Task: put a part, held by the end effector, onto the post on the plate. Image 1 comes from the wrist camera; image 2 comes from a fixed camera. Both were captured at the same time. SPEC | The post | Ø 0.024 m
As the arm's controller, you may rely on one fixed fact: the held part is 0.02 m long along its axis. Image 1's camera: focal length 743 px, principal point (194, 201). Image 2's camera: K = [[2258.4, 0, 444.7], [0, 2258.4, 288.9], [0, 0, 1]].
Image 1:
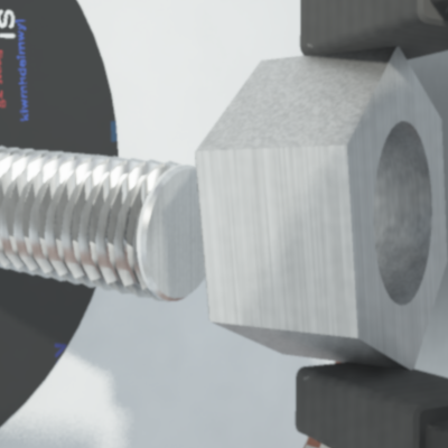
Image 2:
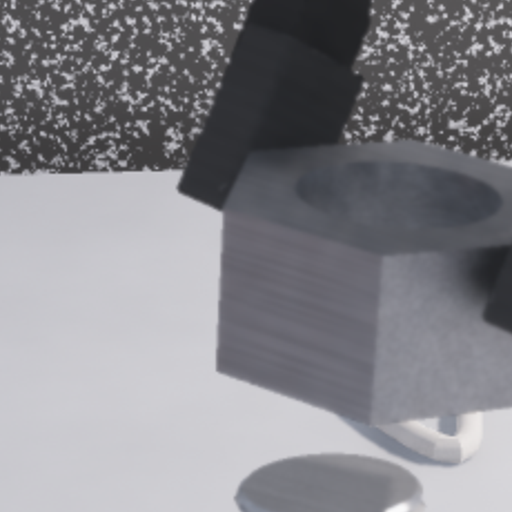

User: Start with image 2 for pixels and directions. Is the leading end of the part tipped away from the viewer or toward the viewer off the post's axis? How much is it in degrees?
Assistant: away, 4°
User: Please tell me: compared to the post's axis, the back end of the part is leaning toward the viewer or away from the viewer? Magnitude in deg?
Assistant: toward, 4°
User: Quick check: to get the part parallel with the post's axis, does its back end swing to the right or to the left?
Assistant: left
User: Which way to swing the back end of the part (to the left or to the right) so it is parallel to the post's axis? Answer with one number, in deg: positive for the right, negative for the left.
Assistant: -4
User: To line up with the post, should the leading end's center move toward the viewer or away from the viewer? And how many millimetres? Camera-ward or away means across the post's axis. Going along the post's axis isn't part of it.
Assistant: away, 1.0 mm
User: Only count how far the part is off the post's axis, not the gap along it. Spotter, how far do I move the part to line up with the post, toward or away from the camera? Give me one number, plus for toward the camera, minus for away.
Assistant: -1.0 mm
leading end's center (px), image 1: (270, 211)
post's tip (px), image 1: (185, 233)
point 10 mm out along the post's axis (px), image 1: (237, 241)
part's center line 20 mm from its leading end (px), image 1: (402, 213)
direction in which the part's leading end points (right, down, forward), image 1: [-0.83, -0.01, 0.55]
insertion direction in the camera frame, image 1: [-0.83, -0.10, 0.55]
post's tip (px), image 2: (330, 485)
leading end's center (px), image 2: (387, 353)
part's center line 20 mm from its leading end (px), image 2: (398, 196)
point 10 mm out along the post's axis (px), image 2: (329, 409)
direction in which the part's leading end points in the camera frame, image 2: [-0.08, 0.93, 0.35]
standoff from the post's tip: 17.6 mm
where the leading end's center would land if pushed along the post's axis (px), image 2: (387, 487)
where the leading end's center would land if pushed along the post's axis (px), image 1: (173, 199)
